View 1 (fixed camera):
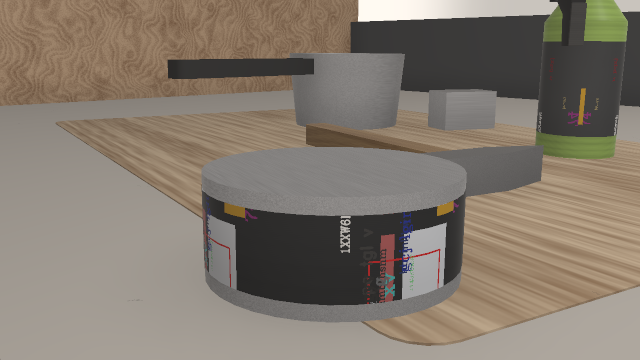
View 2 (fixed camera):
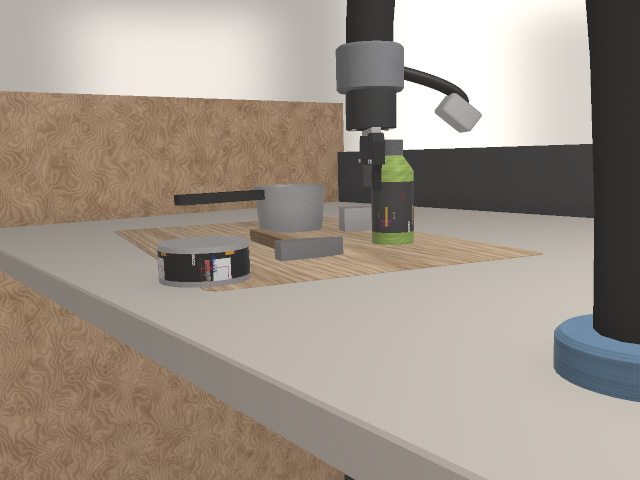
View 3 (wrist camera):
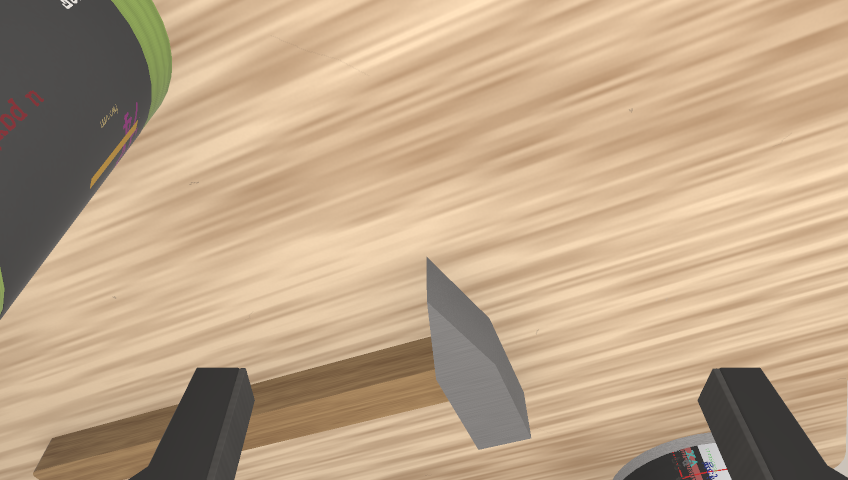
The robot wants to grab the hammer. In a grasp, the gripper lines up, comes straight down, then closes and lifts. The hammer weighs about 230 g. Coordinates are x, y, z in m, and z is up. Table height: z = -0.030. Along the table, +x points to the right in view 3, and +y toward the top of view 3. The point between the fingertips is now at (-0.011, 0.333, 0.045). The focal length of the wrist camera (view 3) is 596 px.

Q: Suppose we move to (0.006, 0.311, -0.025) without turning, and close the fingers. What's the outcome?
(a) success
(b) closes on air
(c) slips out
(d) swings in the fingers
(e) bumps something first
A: b

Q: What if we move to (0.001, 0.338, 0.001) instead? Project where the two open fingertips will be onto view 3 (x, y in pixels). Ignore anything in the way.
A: (340, 217) and (695, 218)

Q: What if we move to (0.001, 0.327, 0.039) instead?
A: (325, 379) and (746, 379)

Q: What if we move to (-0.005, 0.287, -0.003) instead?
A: (336, 347) and (620, 348)

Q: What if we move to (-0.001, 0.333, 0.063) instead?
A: (287, 476) and (807, 475)

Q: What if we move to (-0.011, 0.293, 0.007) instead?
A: (307, 363) and (610, 363)

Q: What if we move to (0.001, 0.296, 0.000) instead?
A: (352, 336) and (650, 336)
